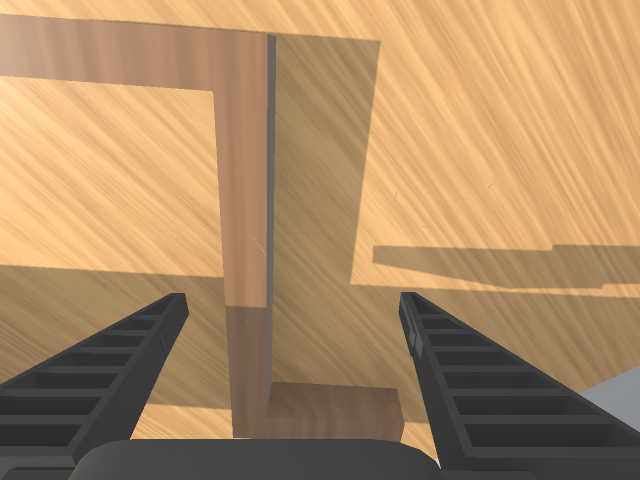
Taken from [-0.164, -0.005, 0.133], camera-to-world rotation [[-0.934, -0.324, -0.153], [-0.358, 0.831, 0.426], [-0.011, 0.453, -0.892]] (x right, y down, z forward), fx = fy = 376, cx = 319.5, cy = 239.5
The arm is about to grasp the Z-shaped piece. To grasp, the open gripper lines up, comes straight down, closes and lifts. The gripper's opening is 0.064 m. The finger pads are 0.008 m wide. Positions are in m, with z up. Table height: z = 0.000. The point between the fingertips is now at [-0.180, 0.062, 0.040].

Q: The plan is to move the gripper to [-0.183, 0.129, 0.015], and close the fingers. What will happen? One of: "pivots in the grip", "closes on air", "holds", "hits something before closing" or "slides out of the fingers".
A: holds
